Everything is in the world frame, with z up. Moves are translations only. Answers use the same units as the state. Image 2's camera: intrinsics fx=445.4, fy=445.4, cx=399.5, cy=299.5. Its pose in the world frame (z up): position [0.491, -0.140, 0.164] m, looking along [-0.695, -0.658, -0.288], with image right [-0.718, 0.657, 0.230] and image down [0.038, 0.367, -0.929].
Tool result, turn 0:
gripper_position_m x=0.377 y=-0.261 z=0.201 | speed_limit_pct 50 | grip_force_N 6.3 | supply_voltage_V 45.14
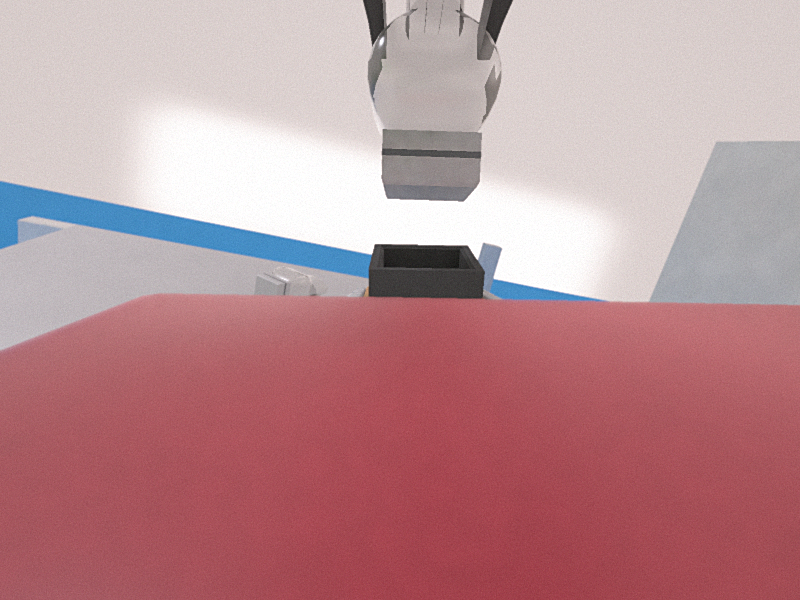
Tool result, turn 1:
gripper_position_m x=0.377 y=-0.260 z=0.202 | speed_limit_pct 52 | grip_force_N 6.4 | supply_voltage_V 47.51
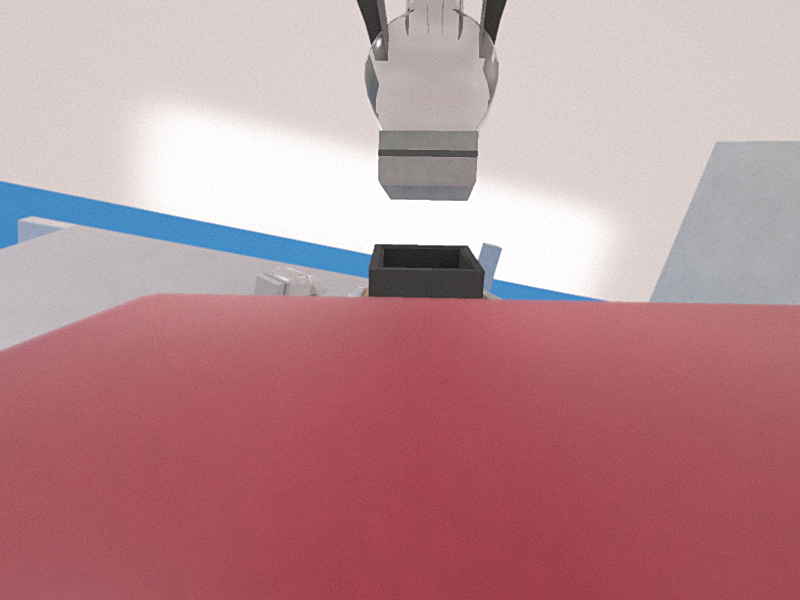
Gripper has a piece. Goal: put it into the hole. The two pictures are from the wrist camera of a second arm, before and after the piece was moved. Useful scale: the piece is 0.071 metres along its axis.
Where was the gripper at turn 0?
x=0.377 y=-0.261 z=0.201
